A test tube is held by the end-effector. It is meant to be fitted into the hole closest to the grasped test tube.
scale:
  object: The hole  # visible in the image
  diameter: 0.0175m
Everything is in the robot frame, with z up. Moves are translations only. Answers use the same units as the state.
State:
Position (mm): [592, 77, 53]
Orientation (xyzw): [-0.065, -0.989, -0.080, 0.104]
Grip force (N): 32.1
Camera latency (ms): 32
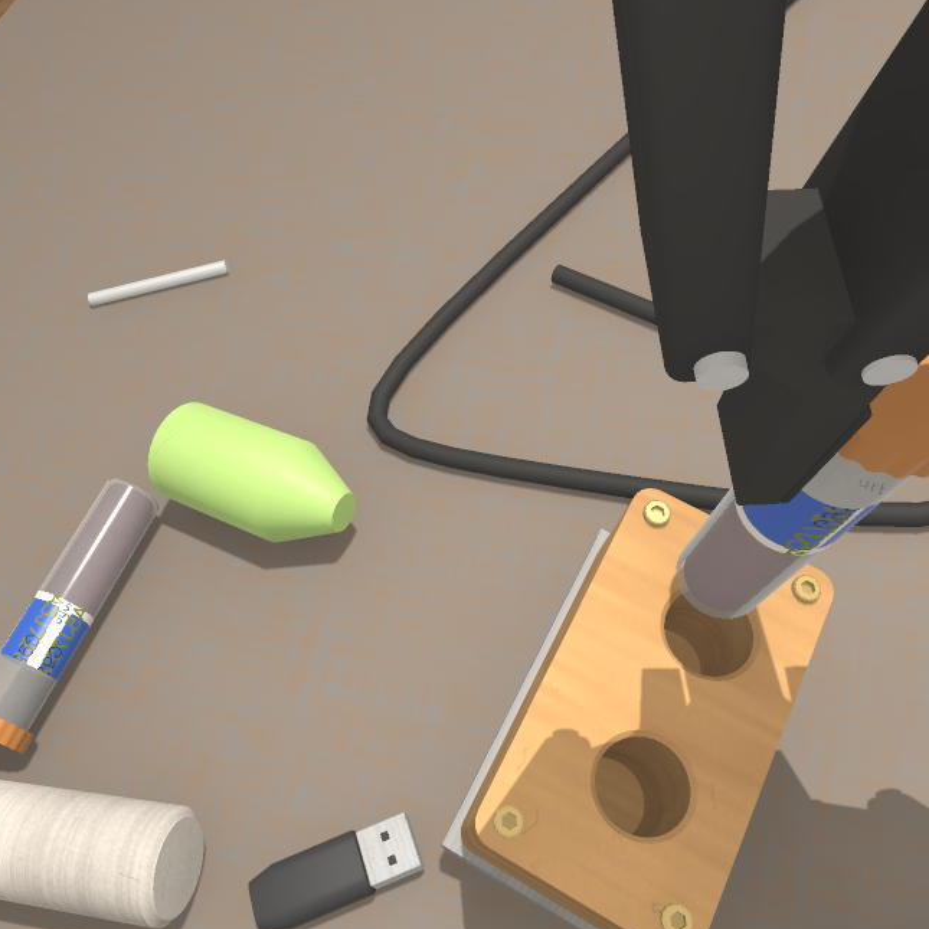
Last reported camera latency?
32 ms

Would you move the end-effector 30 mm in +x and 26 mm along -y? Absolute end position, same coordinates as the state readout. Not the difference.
[622, 51, 53]
